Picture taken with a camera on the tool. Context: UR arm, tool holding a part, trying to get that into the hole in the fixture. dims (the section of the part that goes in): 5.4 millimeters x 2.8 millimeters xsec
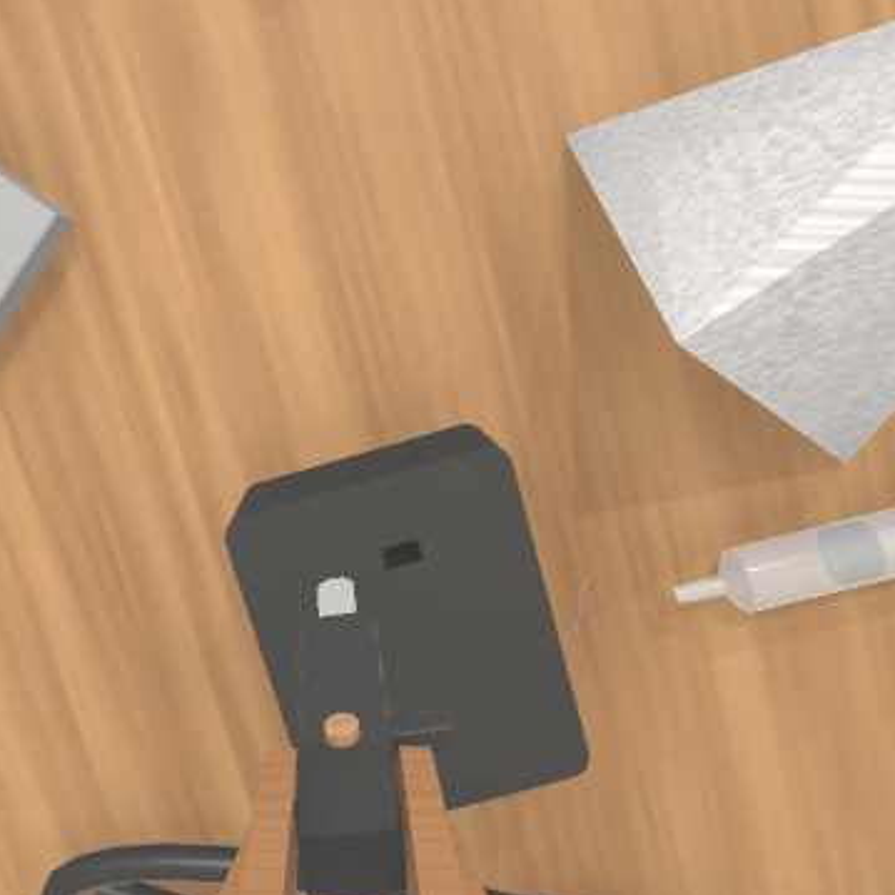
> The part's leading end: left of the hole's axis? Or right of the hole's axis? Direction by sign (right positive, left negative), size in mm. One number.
-11.0
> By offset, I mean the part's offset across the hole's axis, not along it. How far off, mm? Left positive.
11.0 mm
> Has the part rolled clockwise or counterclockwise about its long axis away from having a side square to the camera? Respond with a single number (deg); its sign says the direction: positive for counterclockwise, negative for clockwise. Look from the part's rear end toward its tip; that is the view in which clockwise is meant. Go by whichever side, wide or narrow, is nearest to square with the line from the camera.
4
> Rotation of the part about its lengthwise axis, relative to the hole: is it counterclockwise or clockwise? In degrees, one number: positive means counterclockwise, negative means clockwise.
-9
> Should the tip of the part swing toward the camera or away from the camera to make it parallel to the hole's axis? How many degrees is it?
away, 10°
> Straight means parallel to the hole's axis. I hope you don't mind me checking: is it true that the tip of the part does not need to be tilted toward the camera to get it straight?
Yes
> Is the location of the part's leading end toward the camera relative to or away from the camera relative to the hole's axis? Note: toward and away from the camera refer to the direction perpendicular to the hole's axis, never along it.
away
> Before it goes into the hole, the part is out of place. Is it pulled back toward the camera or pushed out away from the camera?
Pushed out
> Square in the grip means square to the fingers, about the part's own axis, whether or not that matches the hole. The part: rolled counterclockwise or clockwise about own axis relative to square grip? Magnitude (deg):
counterclockwise, 6°
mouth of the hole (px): (401, 555)
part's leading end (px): (336, 582)
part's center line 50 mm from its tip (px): (351, 840)
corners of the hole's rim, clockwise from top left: (380, 550), (416, 540), (422, 560), (386, 570)
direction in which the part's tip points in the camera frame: [-0.03, -0.33, 0.94]
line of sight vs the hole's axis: 19°
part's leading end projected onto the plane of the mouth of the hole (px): (336, 568)
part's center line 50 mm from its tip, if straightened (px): (334, 763)
